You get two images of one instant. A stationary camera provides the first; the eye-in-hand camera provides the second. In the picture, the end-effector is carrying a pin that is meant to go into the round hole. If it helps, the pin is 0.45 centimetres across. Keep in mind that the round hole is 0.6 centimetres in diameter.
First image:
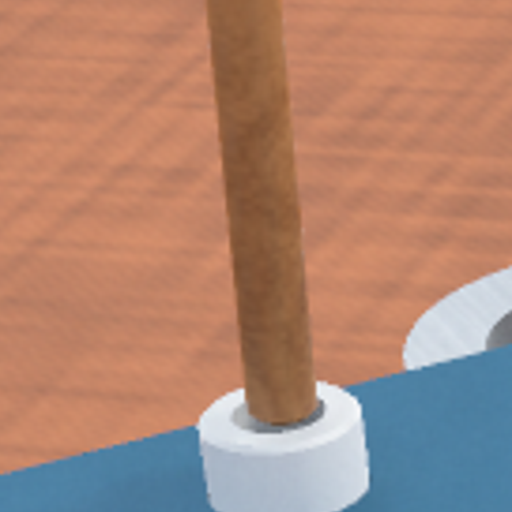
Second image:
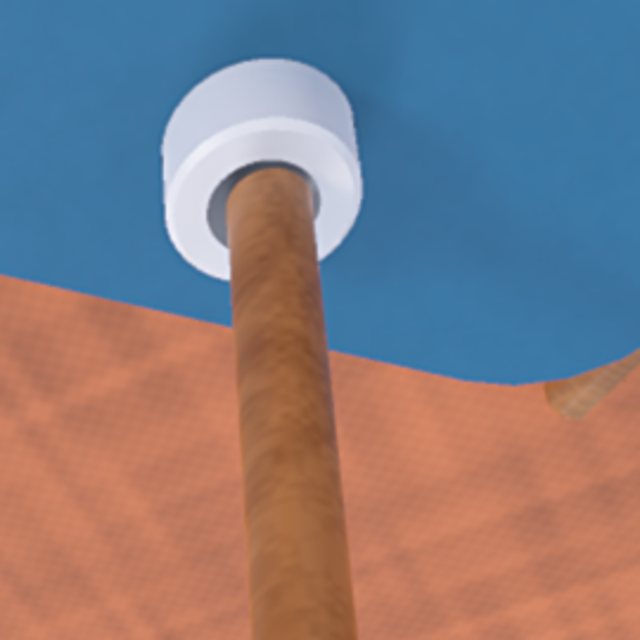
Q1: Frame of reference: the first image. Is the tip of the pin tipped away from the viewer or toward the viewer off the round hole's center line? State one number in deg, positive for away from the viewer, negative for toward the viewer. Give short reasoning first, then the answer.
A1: If it were straight, the pin would be seen about 65° from end-on
It's seen about 64° from end-on
Its back end leans 65 - 64 = 1° toward the viewer, so its tip points away from the viewer
Answer: 1
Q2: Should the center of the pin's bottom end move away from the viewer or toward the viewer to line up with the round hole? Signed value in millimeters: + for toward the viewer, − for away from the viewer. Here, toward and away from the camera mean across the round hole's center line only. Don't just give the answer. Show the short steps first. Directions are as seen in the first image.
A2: The first image: tip at [282, 413], round hole at [278, 412]
The second image: tip at [268, 200], round hole at [263, 208]
Let g be the gap along the axis, d the offset away from the first image's camera, and s the offset to the right in the first image
s ≈ 0.2 mm
In the first image it looks -0.1 mm out along the axis: 0.91 g + 0.42 d = -0.1
In the second image it looks 0.3 mm across the axis (right is positive): -0.71 d - 0.71 s = 0.3
Solving: g = 0.2 mm, d = -0.6 mm
Answer: -0.6
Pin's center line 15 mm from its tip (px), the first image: [261, 192]
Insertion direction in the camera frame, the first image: [0.06, 0.85, 0.52]
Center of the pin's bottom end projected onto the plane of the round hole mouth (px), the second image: [268, 197]
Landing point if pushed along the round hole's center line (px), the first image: [283, 416]
